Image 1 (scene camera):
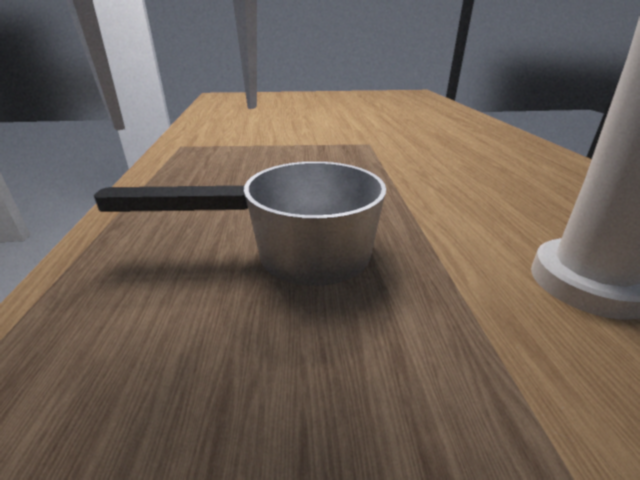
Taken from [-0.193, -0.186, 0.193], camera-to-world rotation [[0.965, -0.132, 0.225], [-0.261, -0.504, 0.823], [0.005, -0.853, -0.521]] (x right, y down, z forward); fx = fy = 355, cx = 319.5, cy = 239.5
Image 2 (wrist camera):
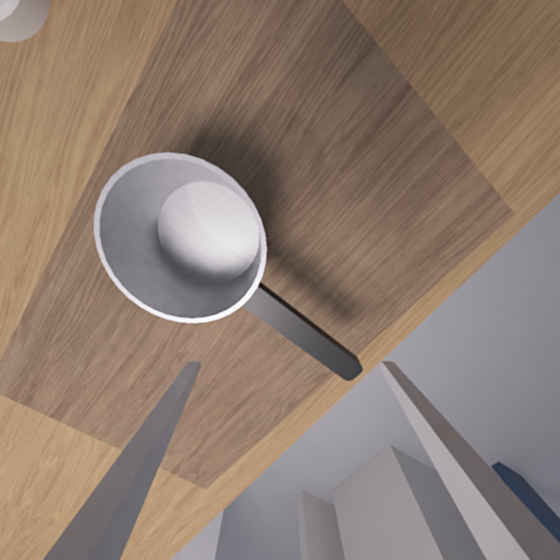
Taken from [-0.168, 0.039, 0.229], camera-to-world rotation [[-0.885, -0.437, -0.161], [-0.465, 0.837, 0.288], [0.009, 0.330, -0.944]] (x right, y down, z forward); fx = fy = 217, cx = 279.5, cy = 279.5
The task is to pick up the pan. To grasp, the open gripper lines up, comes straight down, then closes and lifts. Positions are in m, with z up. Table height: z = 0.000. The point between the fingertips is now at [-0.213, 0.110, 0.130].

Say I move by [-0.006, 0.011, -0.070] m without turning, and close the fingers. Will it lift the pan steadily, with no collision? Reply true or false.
false

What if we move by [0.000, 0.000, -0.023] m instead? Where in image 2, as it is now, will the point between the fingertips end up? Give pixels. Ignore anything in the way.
[288, 339]
